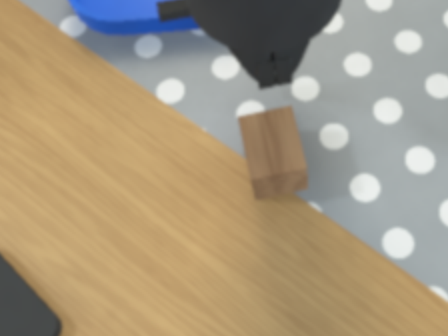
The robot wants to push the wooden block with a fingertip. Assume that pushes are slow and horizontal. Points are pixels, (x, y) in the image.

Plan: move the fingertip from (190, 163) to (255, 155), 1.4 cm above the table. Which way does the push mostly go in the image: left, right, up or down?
right

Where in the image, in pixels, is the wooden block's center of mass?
(273, 153)

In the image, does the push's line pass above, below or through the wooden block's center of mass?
Through it

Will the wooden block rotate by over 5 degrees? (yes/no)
no
